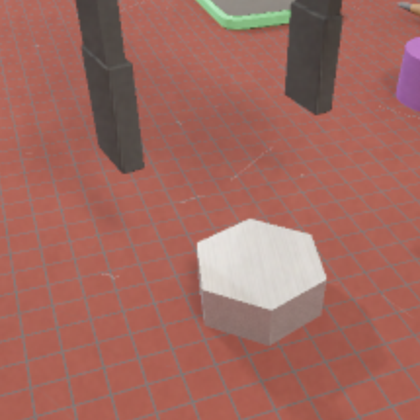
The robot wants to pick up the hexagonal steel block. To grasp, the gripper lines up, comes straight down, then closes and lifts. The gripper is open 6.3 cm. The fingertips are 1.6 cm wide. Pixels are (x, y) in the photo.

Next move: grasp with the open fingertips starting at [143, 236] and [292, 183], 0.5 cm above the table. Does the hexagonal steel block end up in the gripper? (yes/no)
no
